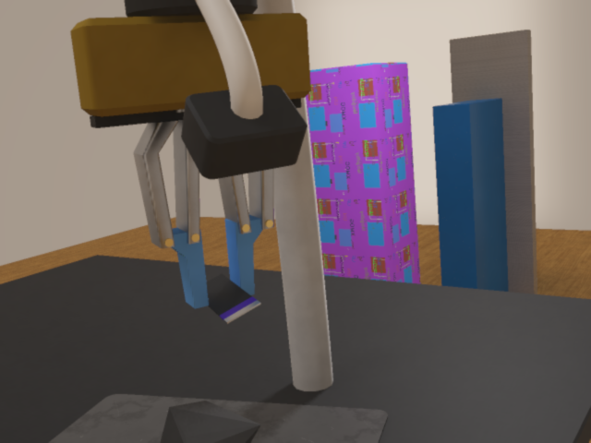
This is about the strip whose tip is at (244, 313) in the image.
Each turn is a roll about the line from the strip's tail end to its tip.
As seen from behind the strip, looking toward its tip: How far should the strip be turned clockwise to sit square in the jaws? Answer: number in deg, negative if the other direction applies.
-18

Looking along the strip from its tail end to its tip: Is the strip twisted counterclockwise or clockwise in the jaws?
clockwise

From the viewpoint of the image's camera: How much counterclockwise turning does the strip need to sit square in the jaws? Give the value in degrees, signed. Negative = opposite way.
-18
